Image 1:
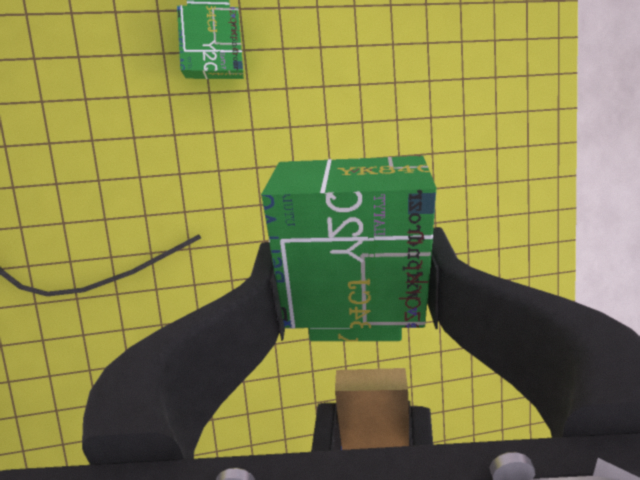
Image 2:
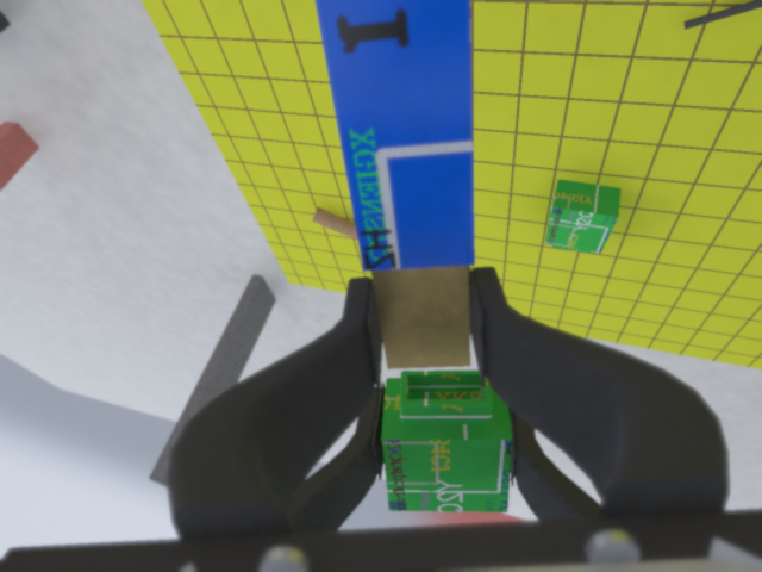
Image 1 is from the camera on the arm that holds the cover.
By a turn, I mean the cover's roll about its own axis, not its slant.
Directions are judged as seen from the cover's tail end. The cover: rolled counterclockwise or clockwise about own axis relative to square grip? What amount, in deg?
Clockwise, 4 deg
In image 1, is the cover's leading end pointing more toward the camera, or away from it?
Away
